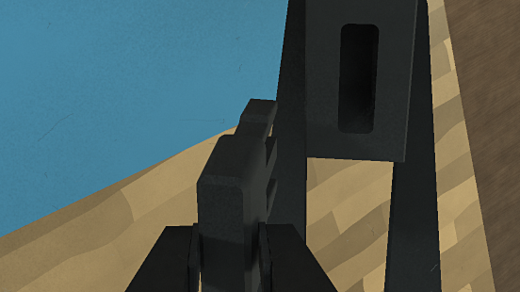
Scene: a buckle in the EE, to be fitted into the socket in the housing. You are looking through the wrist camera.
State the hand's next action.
Tilt the buckle's tail end 4 degrees right and 4 degrees away from the camera, pivoting on its leading end. Move the buckle 0.017 m right and 0.016 m toward the camera. Then slide it straight in.

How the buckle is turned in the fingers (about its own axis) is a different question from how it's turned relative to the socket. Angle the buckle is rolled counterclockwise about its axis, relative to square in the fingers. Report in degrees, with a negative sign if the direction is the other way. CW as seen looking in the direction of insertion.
+1
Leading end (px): (263, 144)
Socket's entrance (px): (357, 80)
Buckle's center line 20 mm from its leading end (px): (243, 197)
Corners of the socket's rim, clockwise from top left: (341, 23), (379, 24), (373, 134), (337, 132)
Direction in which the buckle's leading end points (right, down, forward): [0.21, -0.36, 0.91]
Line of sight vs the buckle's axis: 30 degrees
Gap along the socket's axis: 0.001 m
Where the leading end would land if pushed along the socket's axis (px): (264, 141)
